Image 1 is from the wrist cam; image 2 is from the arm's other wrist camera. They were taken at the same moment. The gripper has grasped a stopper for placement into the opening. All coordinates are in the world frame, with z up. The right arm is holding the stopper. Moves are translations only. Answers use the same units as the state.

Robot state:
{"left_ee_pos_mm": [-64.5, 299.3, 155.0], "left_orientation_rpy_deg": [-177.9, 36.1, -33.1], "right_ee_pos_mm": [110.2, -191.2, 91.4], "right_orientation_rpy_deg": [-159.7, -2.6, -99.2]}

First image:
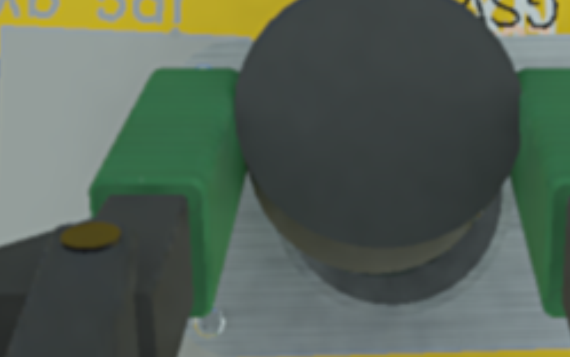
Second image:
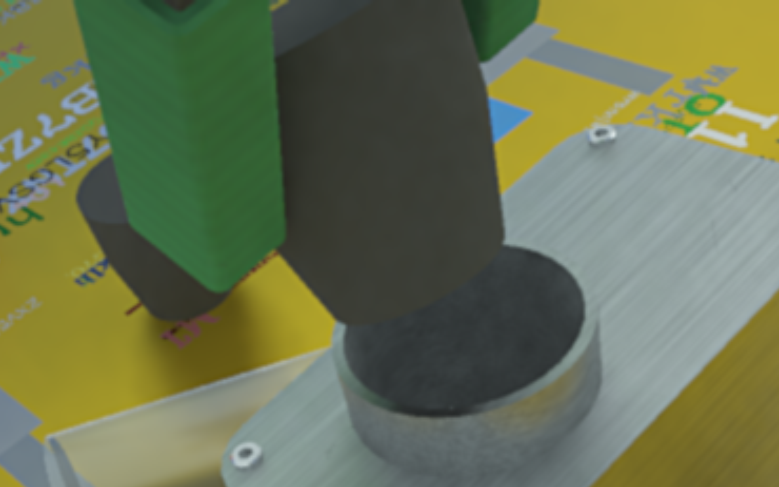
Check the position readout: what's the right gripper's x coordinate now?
110.2
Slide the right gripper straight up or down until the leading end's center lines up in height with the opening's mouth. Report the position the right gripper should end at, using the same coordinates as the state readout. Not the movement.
[110.2, -191.2, 81.5]
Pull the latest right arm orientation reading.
[-159.7, -2.6, -99.2]
